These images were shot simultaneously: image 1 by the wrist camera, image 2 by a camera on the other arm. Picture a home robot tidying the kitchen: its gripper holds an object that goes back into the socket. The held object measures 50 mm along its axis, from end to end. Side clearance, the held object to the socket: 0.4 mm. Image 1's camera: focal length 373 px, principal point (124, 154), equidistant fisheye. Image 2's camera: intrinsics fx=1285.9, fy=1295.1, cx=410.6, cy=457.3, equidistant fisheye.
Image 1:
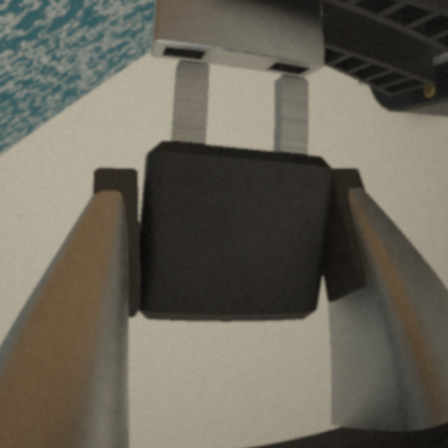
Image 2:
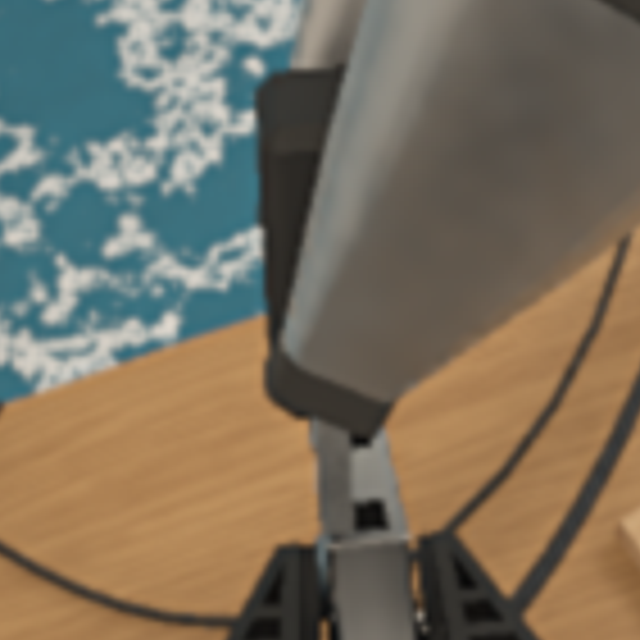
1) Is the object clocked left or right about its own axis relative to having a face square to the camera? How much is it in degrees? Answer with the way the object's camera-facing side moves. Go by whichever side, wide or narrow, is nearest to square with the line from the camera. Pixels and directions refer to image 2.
3° right
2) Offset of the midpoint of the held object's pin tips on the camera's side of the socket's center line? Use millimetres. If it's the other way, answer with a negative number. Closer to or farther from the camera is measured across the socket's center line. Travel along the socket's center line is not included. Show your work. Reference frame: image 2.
Image 2: tip at (329, 480), socket at (357, 474)
Image 1: tip at (243, 70), socket at (238, 60)
Let g be the gap along the axis, d the offset away from image 2's camera, and s the offset to the right in image 2
s ≈ -3.7 mm
In image 2 it looks -0.6 mm out along the axis: 0.88 g + 0.47 d + 0.01 s = -0.6
In image 1 it looks 1.2 mm across the axis (right is positive): -0.95 d + 0.32 s = 1.2
Solving: g = 0.7 mm, d = -2.5 mm
Answer: 2.5
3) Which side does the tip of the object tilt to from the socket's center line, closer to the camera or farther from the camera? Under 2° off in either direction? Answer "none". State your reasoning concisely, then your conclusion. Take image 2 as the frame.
If it were straight, the object would be seen about 62° from end-on
It's seen about 62° from end-on
Its rear end leans 62 - 62 = 0°
Answer: none
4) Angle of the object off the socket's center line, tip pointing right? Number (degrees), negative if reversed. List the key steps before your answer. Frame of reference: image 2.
Tip at (329, 480)
30 mm back along its center line: (320, 257)
If it were straight, that would be at (308, 258)
The difference has a component of 11.9 px right
At about 8.38 px/mm, that's 11.9 / 8.38 = 1.4 mm
Its rear end leans asin(1.4 / 30) = 3° that way, so its tip points left
Answer: -3
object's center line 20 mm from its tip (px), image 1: (240, 167)
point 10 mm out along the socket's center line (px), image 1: (236, 110)
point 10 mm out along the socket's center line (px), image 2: (351, 404)
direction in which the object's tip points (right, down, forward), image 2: [0.01, 0.89, 0.46]
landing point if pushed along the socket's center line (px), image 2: (330, 485)
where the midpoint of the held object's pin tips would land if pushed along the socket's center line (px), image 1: (244, 67)
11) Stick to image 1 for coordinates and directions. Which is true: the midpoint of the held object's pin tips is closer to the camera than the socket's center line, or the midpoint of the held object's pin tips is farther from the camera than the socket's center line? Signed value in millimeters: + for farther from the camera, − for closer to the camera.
4.3
